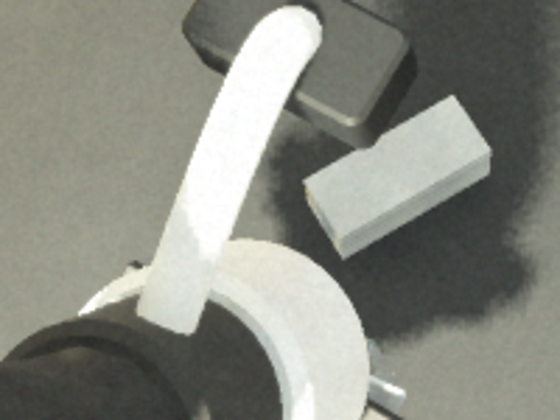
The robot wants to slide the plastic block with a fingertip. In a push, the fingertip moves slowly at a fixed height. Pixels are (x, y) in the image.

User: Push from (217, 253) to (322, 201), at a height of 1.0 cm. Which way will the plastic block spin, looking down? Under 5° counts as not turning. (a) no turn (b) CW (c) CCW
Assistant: a
